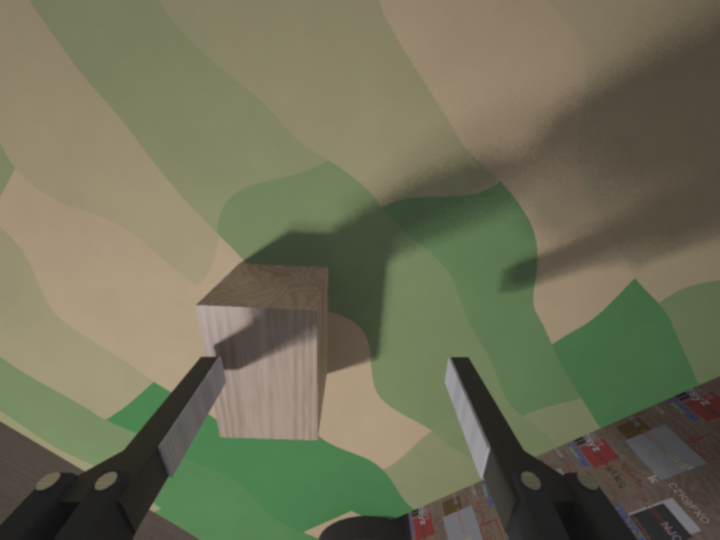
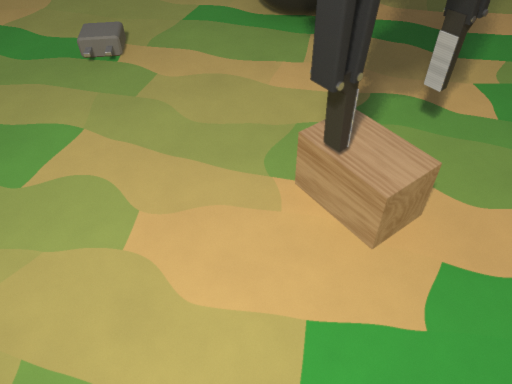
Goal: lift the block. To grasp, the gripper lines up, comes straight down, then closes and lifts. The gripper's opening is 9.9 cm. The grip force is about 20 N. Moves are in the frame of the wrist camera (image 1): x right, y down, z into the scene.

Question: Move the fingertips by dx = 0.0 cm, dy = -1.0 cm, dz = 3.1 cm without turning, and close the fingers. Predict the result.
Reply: A finger hits the block on the way in.

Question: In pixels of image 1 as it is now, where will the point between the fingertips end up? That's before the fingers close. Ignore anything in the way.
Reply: (340, 333)

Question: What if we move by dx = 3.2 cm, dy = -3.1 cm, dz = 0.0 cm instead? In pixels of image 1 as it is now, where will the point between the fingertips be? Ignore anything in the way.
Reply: (407, 300)

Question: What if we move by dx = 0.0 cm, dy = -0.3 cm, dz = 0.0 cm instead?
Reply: (335, 362)

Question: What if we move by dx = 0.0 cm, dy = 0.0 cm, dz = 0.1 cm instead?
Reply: (335, 368)
